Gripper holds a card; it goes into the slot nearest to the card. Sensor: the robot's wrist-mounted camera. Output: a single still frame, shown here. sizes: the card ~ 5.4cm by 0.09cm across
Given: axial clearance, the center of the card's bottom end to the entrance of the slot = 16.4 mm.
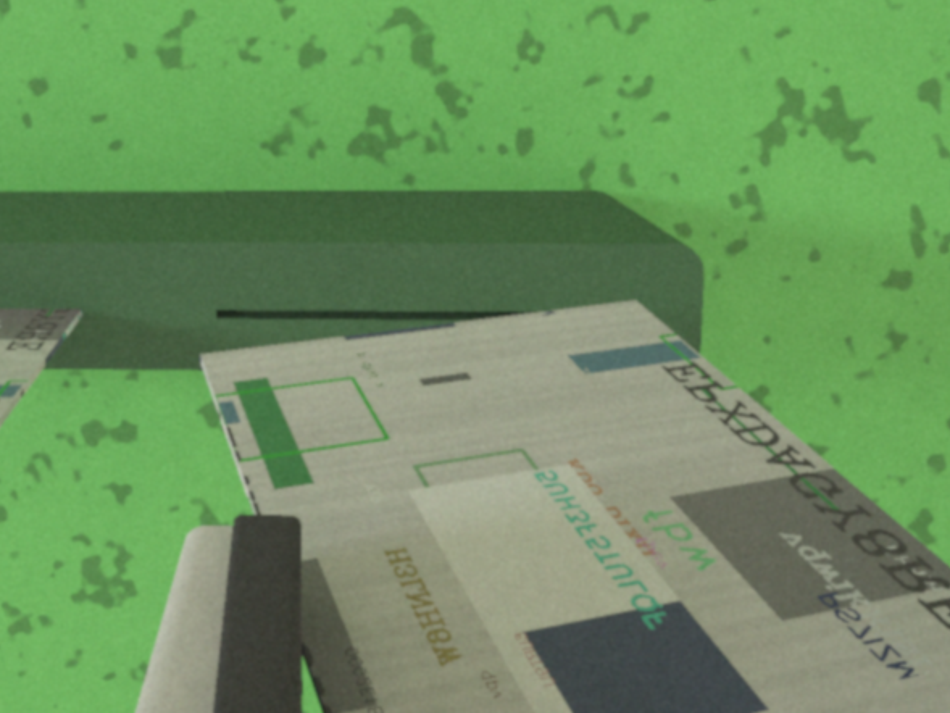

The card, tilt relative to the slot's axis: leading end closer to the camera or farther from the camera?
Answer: closer

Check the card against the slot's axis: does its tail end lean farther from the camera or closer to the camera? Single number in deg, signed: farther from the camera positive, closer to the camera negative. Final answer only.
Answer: 18

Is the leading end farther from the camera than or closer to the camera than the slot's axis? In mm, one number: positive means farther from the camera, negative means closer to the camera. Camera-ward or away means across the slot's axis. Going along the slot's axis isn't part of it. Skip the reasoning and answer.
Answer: -3.7

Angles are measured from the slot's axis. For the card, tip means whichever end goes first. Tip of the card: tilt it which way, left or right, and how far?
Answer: 11° to the right

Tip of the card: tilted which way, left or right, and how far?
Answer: 11° to the left

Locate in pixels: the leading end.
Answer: [428, 328]

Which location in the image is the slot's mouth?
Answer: [419, 315]

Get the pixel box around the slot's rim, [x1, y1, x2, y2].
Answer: [223, 310, 620, 321]

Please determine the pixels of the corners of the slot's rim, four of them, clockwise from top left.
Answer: [223, 310], [620, 312], [619, 321], [224, 318]

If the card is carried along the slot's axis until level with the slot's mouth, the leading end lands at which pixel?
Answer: [414, 289]
